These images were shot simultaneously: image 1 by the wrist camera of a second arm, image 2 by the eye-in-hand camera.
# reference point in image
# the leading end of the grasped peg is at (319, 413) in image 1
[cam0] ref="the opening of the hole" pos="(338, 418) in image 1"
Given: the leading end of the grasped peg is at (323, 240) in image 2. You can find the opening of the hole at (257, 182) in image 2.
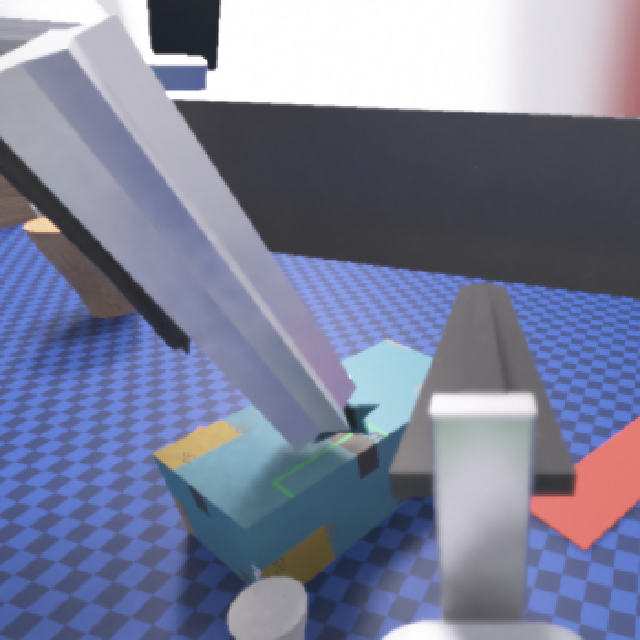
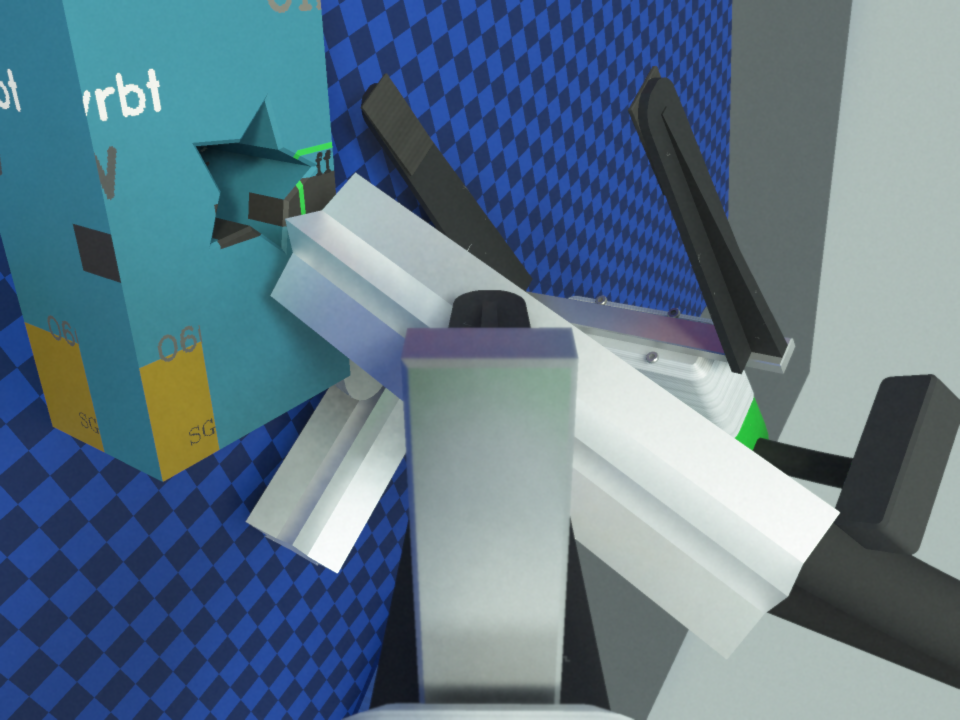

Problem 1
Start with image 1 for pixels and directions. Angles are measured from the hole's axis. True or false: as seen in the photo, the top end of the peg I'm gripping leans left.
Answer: True
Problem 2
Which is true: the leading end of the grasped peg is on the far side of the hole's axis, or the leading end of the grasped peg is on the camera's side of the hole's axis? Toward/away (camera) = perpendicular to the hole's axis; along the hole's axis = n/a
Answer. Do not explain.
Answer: Camera's side
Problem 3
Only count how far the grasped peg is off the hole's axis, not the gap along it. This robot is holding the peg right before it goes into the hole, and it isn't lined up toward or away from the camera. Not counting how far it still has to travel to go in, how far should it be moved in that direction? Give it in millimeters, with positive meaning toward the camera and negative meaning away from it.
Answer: -14.6 mm
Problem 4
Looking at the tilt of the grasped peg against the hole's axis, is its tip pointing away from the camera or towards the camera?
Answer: Away
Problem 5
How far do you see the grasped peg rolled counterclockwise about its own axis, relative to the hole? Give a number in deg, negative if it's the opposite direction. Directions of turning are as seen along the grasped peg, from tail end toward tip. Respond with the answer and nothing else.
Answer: 0.8
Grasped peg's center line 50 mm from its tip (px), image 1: (253, 331)
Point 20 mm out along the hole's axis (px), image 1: (332, 382)
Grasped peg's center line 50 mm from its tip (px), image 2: (469, 350)
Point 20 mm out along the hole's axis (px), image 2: (315, 194)
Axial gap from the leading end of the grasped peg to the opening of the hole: 13.8 mm
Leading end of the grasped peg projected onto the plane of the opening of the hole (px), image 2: (285, 231)
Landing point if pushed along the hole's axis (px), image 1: (324, 439)
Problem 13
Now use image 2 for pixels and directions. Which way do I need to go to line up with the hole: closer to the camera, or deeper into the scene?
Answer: Closer to the camera.
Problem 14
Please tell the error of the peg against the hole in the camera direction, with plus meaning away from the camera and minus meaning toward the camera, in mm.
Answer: +12.7 mm
